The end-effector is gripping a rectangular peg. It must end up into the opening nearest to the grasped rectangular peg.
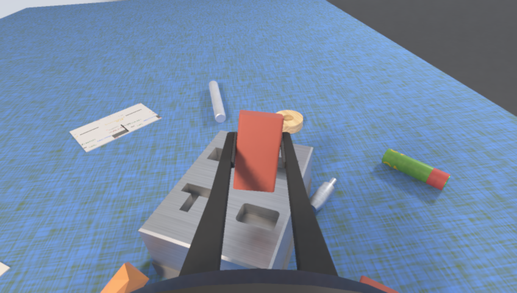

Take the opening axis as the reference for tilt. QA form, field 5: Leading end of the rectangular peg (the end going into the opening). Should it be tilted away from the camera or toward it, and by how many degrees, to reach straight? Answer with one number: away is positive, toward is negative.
20°
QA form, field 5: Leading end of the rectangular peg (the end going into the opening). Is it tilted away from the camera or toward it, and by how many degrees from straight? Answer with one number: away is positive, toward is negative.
-20°
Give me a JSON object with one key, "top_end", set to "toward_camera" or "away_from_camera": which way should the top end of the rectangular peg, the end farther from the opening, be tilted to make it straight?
{"top_end": "toward_camera"}
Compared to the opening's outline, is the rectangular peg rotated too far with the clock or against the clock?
against
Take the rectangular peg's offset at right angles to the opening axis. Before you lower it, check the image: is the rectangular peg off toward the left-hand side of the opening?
Yes
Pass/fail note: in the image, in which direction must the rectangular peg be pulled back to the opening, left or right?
Right
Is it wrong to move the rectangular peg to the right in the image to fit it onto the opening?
No
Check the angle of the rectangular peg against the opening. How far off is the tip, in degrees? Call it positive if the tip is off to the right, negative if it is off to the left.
-10°
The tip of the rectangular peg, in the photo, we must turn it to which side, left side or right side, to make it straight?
right
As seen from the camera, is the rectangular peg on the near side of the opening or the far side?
far
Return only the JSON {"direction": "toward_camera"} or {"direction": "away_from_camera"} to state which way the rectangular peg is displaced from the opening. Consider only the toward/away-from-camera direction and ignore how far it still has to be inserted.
{"direction": "away_from_camera"}
